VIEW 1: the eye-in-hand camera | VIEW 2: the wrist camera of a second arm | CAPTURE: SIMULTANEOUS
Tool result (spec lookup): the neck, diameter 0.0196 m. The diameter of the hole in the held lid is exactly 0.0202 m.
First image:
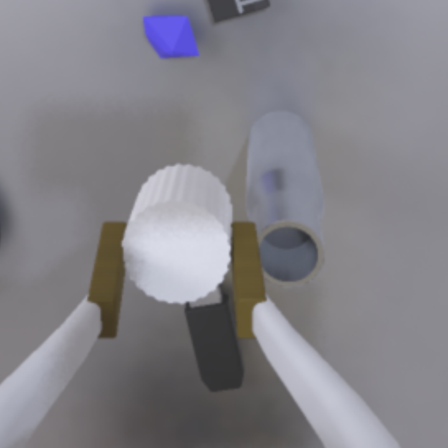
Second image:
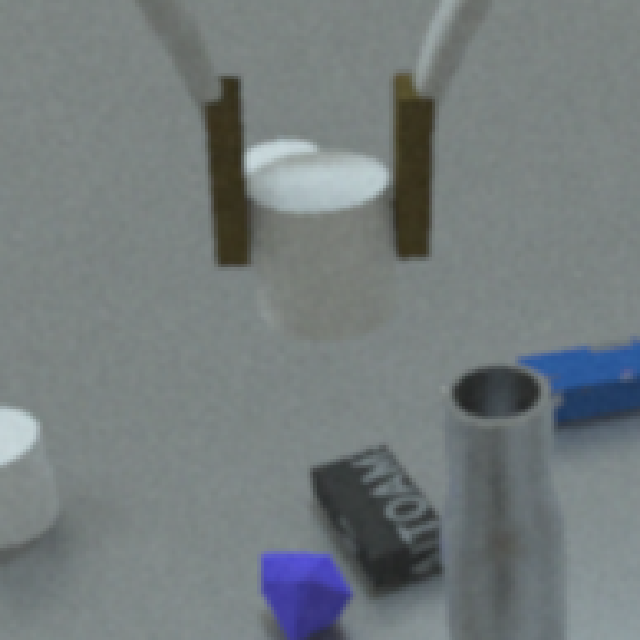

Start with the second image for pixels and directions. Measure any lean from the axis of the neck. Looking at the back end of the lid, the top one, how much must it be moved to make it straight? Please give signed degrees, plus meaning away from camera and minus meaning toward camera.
-3°

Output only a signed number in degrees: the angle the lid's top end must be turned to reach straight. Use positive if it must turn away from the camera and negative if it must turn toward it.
-3

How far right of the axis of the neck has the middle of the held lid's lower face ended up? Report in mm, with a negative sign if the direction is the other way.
-28.1

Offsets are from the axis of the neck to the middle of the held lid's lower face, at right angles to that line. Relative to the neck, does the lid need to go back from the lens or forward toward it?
Forward toward the lens, 14.7 mm.

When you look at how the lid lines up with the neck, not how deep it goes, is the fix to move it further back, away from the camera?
No

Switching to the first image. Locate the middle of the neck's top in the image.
[288, 254]

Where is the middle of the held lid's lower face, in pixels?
[183, 210]

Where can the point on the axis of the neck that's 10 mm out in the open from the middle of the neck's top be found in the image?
[289, 273]

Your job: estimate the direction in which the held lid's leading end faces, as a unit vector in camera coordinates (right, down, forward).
[0.06, -0.13, 0.99]

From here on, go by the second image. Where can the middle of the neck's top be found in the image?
[496, 392]

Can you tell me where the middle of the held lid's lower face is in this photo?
[330, 306]

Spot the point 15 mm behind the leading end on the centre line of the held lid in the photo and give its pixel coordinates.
[322, 231]

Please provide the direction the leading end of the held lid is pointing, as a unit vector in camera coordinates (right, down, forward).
[0.00, 0.83, 0.56]

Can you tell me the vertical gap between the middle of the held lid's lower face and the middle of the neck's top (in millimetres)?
11.4

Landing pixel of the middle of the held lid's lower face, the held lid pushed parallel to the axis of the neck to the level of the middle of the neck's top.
[336, 358]

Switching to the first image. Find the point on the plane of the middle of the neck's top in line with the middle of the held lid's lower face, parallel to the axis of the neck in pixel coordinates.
[187, 192]
